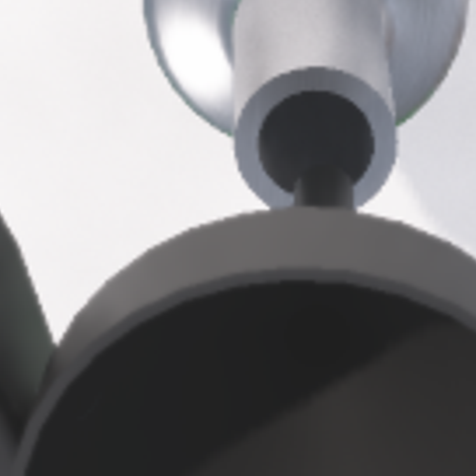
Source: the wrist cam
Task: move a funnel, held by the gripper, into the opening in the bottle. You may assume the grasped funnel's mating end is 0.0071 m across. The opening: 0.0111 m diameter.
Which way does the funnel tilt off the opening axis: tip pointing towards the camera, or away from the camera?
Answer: away
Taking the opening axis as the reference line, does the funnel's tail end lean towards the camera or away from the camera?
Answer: towards
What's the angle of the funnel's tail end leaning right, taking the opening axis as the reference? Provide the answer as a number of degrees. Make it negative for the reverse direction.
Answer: -3
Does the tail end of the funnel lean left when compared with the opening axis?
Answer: yes
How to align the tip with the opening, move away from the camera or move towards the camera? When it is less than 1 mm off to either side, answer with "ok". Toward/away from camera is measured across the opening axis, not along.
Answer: towards
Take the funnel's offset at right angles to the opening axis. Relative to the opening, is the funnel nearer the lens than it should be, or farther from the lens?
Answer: Farther
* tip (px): [324, 192]
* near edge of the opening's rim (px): [312, 90]
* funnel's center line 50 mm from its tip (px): [312, 435]
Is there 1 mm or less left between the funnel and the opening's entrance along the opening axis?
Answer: yes
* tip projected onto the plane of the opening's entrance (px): [324, 189]
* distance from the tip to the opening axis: 5 mm
